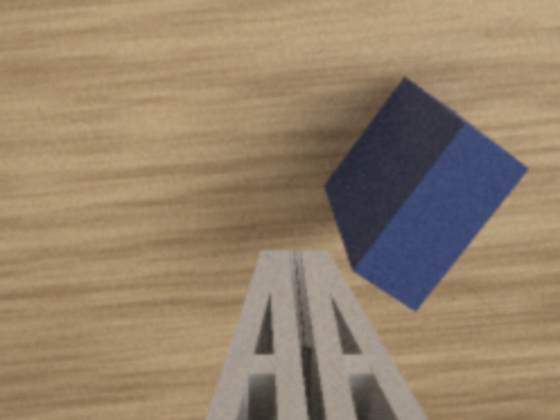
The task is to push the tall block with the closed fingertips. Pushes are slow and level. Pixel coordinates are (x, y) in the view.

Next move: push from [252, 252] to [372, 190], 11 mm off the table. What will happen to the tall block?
It slides, and turns counterclockwise by about 20° (seen from above).
